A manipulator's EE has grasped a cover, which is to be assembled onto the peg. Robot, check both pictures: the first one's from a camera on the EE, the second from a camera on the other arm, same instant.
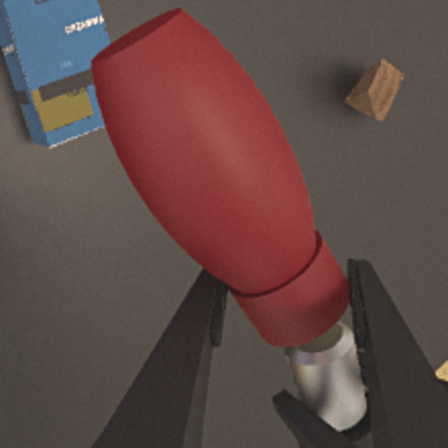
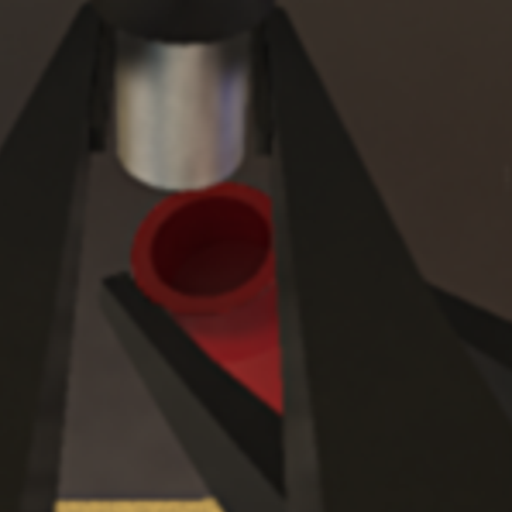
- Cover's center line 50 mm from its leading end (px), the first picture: (180, 110)
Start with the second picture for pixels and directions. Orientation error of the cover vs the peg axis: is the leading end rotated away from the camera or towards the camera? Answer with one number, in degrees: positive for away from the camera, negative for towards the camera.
-10
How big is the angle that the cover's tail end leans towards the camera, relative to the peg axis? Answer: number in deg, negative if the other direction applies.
-10
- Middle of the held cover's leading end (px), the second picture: (209, 245)
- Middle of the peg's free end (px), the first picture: (316, 335)
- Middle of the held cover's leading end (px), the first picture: (305, 310)
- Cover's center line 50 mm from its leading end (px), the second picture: (272, 397)
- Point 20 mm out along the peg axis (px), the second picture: (179, 259)
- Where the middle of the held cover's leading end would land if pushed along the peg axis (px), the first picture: (315, 352)
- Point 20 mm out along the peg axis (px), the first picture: (300, 263)
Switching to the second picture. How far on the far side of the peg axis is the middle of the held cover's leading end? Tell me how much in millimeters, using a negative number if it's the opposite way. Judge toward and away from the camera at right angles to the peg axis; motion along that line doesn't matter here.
-4
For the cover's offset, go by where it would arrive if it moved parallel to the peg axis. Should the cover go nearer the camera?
No
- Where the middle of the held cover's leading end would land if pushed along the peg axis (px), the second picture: (212, 181)
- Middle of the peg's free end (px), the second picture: (180, 157)
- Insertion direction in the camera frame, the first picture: [0.18, 0.93, 0.32]
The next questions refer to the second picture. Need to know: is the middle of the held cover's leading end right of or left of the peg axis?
Right
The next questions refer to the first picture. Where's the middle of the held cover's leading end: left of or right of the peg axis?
Left
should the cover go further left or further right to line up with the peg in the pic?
further right
